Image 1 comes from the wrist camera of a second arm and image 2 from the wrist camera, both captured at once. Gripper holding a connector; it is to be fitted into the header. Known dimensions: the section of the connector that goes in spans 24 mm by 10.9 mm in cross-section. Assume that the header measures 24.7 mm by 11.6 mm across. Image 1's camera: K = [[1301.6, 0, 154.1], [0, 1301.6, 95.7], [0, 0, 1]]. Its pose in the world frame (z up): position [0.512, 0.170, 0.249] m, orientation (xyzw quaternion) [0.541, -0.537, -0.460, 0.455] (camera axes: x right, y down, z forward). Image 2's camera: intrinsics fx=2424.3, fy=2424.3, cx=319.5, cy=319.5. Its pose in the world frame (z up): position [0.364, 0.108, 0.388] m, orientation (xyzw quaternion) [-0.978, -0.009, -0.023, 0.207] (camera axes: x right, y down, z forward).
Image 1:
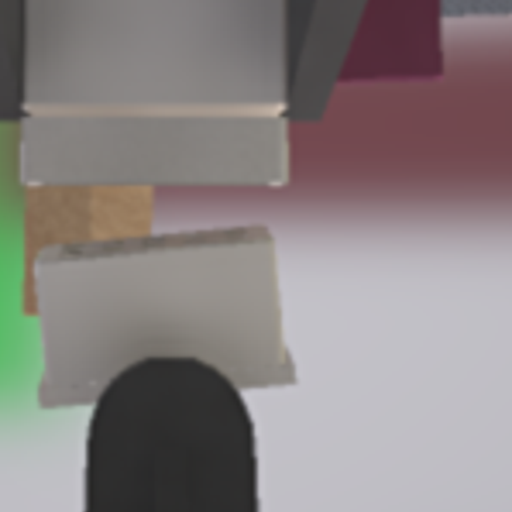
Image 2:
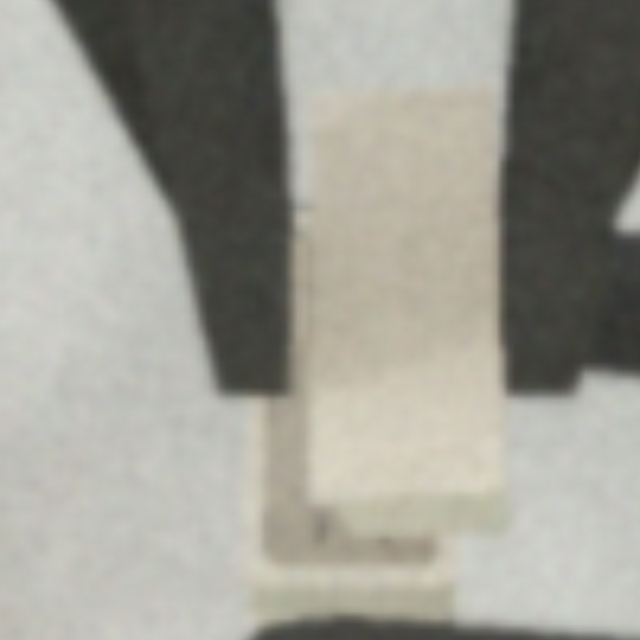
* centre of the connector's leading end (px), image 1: (153, 242)
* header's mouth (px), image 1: (154, 184)
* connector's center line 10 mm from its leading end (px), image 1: (163, 338)
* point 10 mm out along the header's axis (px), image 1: (154, 278)
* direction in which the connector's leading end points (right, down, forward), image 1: [-0.10, -0.99, -0.03]
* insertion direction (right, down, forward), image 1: [0.00, -1.00, 0.08]
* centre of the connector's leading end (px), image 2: (428, 357)
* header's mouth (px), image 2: (351, 392)
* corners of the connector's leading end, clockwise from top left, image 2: (345, 189), (507, 181), (516, 533), (346, 539)
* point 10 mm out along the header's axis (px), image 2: (348, 334)
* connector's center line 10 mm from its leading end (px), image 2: (412, 309)
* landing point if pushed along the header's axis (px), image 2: (427, 390)
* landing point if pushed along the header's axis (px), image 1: (153, 183)
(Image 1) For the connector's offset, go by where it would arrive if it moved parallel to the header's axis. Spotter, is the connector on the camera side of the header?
Yes
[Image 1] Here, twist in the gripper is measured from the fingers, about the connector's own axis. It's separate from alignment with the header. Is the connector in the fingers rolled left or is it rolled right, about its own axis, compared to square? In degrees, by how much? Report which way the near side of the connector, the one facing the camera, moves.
left, 0.3°
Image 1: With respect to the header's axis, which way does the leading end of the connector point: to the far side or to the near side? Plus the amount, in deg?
near side, 6.5°
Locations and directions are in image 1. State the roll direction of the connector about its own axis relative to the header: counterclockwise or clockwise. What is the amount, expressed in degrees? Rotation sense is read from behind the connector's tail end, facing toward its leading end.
0.0°
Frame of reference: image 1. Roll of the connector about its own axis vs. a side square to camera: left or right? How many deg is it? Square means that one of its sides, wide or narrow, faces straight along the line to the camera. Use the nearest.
left, 0.5°
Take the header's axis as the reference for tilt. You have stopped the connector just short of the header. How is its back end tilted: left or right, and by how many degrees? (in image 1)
Right, 5.6°
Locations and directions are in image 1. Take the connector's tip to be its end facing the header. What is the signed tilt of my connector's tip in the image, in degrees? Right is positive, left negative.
-5.6°
